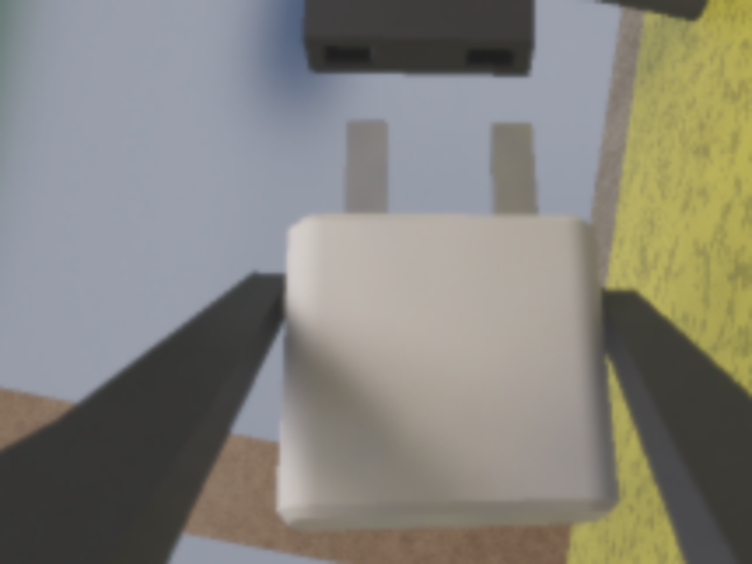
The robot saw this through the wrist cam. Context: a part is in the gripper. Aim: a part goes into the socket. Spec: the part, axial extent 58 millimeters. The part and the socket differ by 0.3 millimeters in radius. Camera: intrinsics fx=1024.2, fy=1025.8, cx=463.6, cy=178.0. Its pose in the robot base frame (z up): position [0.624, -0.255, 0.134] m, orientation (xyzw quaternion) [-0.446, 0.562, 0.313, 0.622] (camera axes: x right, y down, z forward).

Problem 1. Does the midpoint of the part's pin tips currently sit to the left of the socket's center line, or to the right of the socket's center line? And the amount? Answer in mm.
3.2 mm right
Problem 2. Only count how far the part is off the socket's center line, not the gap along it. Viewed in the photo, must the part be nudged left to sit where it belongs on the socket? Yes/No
Yes
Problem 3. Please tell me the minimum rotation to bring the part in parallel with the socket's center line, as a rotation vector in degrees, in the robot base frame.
[0, 2, 0]
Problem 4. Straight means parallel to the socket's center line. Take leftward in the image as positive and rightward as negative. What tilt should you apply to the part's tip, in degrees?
-2°
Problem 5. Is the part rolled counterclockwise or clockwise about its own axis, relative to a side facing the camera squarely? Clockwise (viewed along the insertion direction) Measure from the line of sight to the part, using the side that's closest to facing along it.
Clockwise
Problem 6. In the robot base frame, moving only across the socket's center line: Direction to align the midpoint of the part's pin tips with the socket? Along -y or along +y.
-y
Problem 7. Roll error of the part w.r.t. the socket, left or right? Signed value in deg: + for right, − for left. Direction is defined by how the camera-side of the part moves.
3
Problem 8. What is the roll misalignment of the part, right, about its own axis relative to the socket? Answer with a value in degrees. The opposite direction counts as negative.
3
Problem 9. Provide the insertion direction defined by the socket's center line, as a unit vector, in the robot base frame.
[0.99, 0.00, 0.17]
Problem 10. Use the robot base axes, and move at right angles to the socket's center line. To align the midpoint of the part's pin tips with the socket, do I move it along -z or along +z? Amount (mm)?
3.4 mm +z
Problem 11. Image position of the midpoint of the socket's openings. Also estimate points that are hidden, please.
(419, 57)
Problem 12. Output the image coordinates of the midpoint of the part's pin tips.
(439, 126)
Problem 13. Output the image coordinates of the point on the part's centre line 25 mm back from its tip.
(442, 281)
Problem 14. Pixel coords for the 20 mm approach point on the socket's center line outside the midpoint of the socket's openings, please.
(416, 174)
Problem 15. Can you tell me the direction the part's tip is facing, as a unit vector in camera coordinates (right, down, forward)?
[-0.03, -0.91, 0.41]
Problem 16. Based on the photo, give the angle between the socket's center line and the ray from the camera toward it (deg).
59
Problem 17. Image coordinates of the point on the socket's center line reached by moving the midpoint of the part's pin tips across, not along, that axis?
(418, 117)
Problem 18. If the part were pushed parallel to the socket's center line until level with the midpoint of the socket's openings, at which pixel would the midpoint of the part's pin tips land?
(440, 67)
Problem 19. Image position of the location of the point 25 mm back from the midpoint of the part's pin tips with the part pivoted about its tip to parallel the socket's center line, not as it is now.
(436, 281)
